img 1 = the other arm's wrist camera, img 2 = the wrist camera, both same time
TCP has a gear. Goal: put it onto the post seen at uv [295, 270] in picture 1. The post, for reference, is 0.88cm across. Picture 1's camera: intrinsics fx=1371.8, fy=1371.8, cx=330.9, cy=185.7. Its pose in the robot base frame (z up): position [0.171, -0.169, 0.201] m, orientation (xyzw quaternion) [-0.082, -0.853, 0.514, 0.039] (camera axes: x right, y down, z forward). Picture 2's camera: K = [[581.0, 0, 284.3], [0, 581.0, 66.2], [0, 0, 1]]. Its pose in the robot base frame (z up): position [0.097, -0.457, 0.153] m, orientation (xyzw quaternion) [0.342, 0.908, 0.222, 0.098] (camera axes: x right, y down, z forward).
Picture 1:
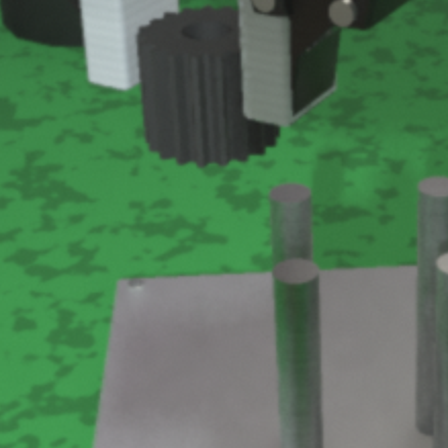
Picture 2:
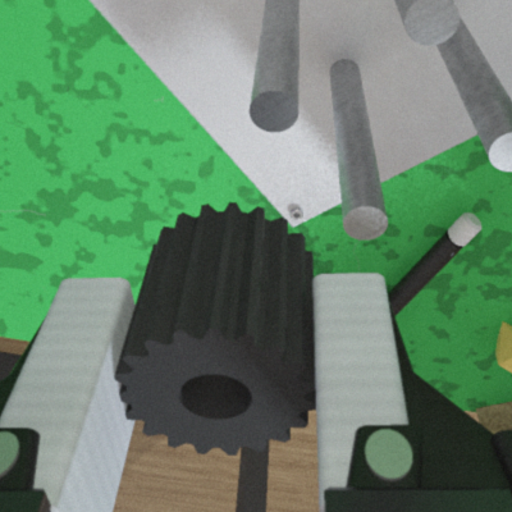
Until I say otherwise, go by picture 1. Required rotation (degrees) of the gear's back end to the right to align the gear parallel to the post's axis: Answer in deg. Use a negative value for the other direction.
0

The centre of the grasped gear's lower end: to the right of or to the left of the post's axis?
Left

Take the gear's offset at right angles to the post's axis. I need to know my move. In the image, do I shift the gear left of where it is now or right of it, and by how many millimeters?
Right of it, 14 mm

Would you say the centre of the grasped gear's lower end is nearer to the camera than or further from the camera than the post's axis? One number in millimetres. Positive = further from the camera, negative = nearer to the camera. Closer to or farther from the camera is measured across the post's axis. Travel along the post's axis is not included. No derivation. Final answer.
21

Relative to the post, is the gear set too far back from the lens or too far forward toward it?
Too far back from the lens, 21 mm.
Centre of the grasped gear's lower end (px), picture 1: [212, 136]
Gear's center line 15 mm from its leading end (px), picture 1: [208, 65]
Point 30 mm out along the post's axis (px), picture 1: [290, 127]
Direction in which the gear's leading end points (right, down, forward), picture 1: [0.01, 0.88, 0.47]
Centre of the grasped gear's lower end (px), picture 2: [232, 264]
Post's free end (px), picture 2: [365, 223]
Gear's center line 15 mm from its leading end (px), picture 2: [222, 347]
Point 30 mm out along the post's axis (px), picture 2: [384, 364]
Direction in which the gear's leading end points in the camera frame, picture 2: [0.02, -0.47, 0.88]
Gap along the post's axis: 19 mm
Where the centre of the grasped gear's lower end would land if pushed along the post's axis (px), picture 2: [243, 188]
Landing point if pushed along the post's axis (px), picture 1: [218, 221]
